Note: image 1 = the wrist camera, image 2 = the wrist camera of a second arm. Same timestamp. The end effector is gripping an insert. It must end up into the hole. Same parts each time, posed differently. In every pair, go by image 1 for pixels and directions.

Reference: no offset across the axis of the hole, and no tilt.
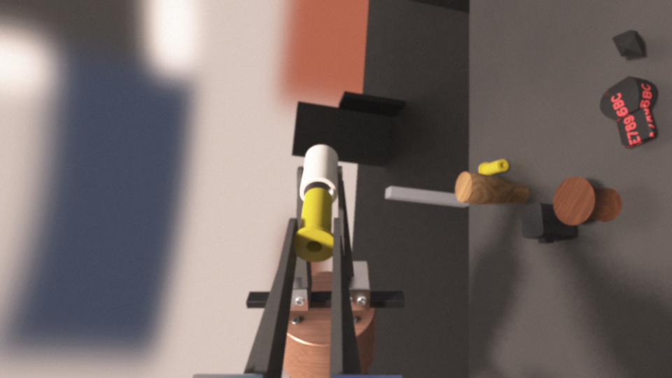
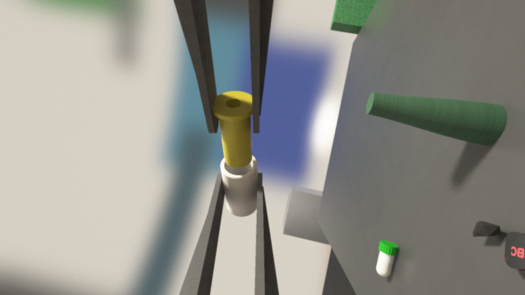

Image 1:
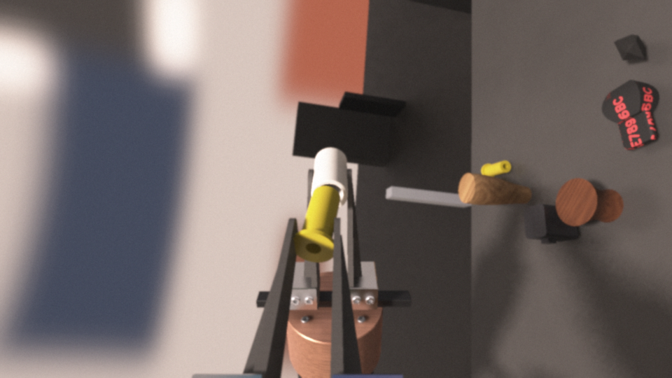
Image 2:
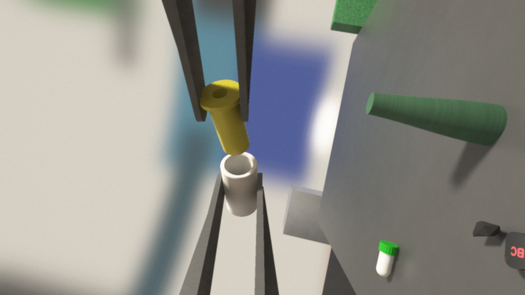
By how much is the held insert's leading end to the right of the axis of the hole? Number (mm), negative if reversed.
-1.5

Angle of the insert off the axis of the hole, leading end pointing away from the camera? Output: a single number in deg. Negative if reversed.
-6

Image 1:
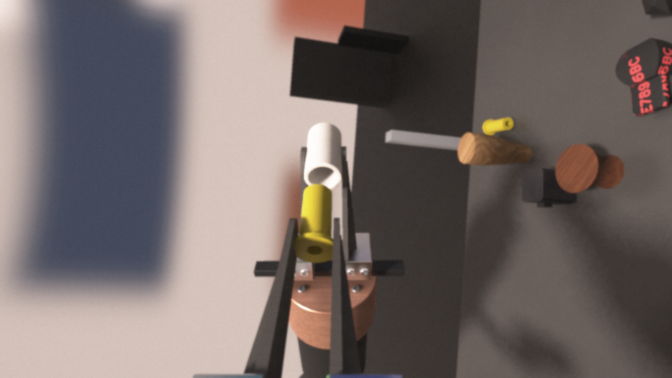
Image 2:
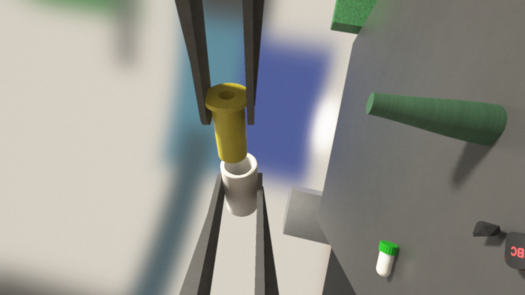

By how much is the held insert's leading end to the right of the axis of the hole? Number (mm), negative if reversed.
-2.0

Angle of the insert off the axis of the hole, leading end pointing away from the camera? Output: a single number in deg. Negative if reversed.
0
